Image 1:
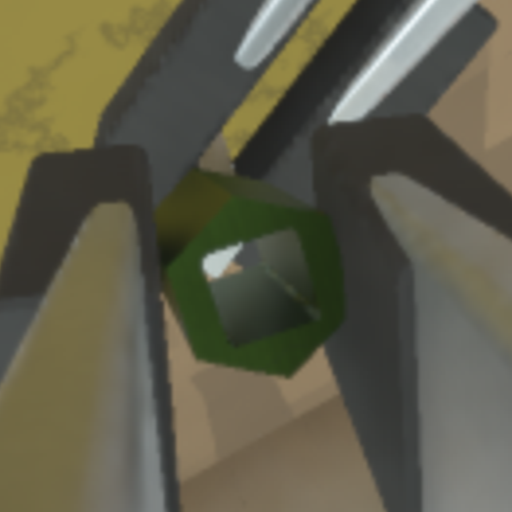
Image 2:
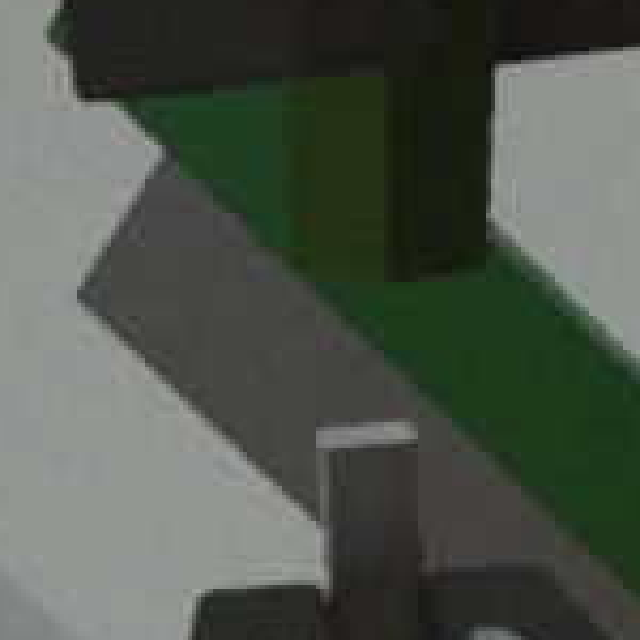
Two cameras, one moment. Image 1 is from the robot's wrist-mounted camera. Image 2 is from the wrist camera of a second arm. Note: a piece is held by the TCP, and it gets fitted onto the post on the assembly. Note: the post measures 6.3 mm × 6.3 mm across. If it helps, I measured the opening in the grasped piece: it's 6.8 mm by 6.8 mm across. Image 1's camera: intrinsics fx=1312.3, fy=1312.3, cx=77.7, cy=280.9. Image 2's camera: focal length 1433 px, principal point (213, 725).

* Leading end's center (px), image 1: (215, 239)
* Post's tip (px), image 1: (209, 236)
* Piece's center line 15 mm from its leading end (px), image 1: (239, 264)
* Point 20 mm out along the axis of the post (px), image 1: (223, 305)
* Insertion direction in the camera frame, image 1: [0.04, -0.32, 0.95]
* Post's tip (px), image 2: (365, 434)
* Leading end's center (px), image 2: (389, 256)
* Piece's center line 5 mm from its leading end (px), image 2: (390, 171)
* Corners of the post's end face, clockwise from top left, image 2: (315, 429), (408, 420), (418, 439), (319, 448)
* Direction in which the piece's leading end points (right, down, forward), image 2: [0.06, 0.85, 0.53]
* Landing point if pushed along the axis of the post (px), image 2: (398, 438)
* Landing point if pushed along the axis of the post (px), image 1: (207, 205)
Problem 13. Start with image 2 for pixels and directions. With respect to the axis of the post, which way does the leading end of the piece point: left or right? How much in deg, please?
Left, 3.2°
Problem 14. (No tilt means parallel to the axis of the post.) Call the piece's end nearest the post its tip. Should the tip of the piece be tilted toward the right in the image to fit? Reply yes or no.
yes
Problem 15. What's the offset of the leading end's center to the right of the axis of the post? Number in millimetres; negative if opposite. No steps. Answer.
+2
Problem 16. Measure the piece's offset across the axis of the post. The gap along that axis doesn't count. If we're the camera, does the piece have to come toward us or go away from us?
away from us
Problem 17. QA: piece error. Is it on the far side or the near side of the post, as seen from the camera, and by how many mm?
Near side, 2 mm
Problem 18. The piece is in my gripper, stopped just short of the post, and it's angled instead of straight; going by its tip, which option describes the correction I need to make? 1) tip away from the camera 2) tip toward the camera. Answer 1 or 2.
2
